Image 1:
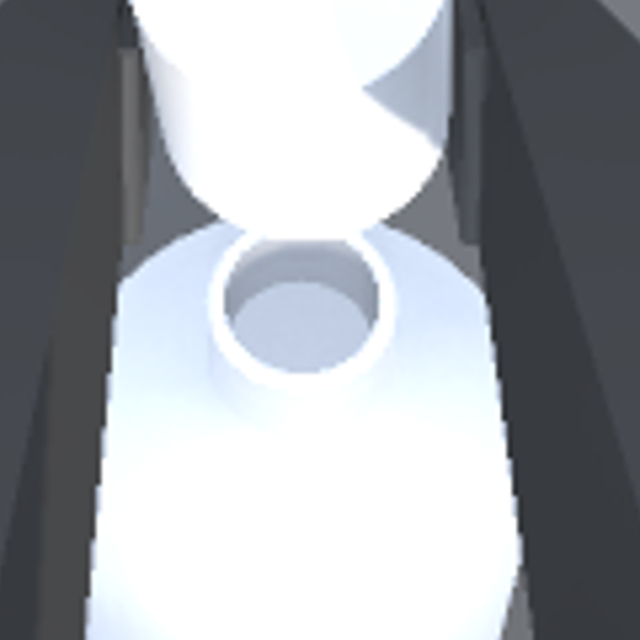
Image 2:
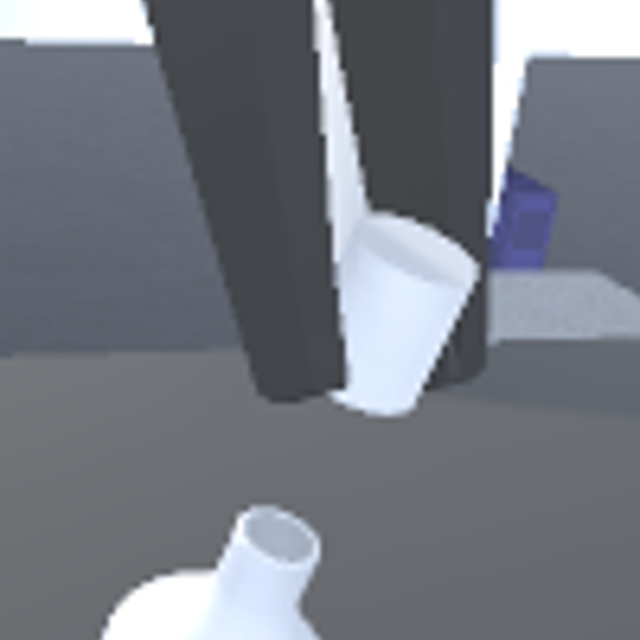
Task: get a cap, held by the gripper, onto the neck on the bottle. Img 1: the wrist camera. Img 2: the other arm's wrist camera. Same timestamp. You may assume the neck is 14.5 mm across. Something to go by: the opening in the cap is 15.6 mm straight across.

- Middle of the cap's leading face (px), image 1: [305, 105]
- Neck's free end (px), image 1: [301, 300]
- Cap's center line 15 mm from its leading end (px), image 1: [294, 6]
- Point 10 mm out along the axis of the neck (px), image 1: [303, 247]
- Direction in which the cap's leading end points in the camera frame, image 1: [0.06, 0.44, 0.90]
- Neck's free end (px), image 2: [279, 536]
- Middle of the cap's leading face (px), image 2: [355, 378]
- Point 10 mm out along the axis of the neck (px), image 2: [301, 489]
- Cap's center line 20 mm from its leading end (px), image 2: [410, 261]
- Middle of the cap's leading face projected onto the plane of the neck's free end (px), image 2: [281, 538]
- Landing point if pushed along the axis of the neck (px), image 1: [300, 295]
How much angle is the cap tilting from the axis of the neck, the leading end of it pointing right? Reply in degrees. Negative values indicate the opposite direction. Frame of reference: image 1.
3
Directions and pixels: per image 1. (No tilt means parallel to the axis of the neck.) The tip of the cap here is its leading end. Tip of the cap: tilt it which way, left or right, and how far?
3° to the left
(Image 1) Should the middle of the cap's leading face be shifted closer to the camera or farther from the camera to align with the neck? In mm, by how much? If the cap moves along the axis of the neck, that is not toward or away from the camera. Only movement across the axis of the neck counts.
0 mm
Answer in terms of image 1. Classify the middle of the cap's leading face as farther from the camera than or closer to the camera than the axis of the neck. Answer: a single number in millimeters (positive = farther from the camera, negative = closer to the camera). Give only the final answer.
0
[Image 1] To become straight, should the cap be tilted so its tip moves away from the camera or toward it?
It should be tilted so its tip moves toward the camera.
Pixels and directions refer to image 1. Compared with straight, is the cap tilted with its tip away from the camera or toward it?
It's tilted with its tip away from the camera.
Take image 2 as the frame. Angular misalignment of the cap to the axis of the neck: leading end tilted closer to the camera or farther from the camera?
Closer
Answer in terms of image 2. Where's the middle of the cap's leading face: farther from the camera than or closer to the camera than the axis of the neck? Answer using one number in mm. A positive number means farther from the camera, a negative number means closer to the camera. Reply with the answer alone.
0
